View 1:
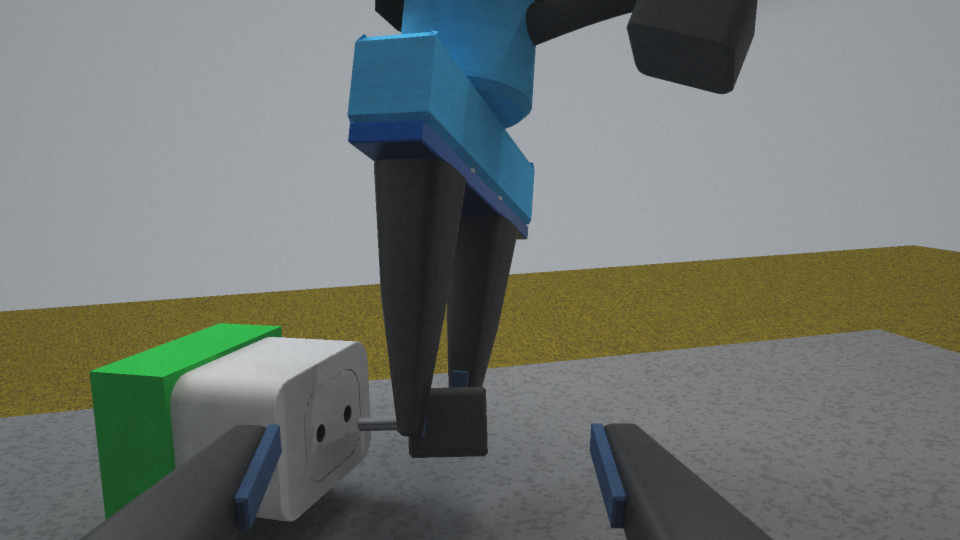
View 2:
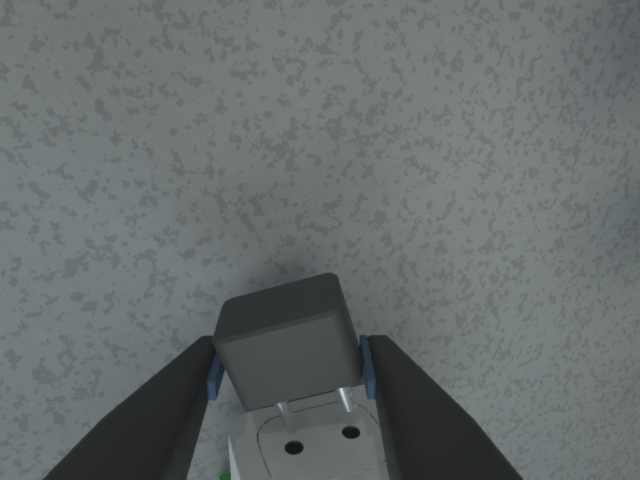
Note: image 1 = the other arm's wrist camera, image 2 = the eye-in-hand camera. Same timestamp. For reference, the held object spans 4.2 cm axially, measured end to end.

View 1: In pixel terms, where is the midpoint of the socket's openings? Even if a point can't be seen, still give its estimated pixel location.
(334, 423)

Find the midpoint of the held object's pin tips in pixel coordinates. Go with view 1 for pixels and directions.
(362, 424)

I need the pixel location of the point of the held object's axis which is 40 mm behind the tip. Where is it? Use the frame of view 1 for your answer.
(482, 420)

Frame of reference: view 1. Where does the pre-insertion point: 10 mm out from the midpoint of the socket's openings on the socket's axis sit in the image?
(361, 425)

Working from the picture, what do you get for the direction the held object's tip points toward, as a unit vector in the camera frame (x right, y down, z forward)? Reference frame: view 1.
[-1.00, 0.03, 0.02]

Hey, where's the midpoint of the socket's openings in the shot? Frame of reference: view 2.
(323, 439)

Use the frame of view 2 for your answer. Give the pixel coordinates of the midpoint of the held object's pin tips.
(319, 414)

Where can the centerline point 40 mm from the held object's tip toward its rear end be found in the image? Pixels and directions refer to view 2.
(278, 308)

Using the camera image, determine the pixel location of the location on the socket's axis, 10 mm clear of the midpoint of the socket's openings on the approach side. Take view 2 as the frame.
(323, 413)

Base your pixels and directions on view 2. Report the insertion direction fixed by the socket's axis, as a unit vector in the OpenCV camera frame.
[0.00, 0.95, 0.32]

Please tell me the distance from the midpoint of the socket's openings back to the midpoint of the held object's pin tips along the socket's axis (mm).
9.7 mm

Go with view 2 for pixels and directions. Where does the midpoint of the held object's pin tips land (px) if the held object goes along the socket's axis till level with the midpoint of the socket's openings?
(319, 440)

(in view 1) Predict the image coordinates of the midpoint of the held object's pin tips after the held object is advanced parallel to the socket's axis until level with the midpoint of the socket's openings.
(336, 421)

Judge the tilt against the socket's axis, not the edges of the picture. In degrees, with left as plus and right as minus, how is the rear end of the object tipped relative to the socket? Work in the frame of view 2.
+16°

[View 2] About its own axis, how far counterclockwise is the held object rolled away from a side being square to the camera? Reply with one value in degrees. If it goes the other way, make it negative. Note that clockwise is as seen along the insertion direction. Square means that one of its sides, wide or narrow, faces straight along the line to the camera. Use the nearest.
-14

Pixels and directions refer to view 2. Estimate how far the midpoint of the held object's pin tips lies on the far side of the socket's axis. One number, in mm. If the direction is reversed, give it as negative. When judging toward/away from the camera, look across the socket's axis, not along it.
-0.5

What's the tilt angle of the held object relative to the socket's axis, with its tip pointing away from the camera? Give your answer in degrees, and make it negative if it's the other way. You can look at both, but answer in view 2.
+6

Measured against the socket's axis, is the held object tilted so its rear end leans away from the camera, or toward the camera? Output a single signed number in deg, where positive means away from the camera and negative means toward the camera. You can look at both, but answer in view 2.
-6

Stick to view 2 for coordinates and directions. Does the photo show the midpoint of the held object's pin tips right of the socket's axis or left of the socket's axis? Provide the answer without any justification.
left

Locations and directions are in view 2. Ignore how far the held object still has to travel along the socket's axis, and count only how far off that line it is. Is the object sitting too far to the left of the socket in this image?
Yes

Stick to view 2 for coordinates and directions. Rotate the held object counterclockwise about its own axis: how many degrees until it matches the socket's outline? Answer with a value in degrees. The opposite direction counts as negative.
+20

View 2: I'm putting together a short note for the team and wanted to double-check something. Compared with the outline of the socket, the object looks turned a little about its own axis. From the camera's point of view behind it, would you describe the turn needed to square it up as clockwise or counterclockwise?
Counterclockwise
